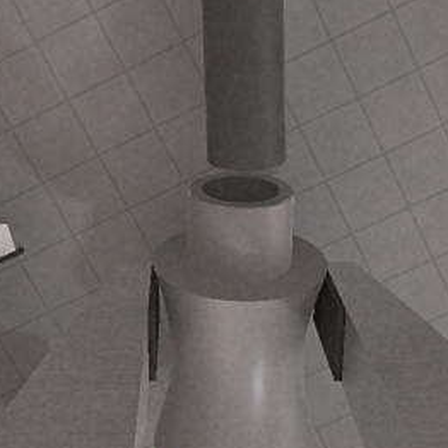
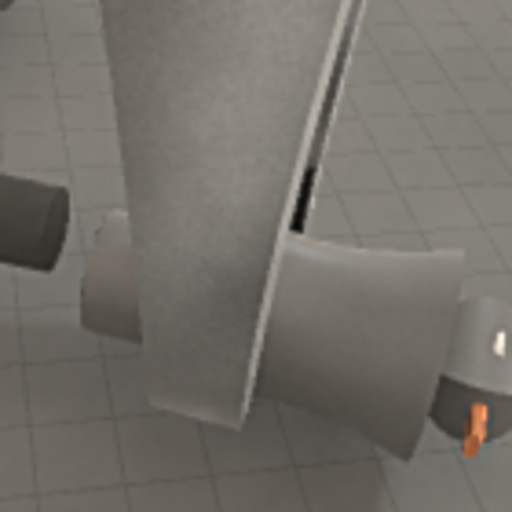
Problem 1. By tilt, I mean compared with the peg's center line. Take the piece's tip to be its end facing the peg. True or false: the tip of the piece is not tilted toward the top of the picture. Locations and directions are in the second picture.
False

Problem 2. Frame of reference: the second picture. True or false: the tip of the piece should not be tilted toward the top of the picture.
True

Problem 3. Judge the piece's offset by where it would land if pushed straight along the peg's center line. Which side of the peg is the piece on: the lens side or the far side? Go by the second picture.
the far side

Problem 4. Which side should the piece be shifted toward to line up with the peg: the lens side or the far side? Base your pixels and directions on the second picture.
the lens side

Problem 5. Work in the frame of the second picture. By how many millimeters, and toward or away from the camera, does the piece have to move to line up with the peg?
3.3 mm toward the camera.

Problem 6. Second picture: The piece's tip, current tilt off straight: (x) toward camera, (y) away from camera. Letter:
y

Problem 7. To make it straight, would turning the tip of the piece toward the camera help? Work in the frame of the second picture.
Yes

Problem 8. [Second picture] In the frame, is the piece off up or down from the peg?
down

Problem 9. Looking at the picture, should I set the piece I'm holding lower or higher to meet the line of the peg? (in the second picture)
higher

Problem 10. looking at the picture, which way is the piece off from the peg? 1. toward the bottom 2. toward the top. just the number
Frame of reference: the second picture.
1
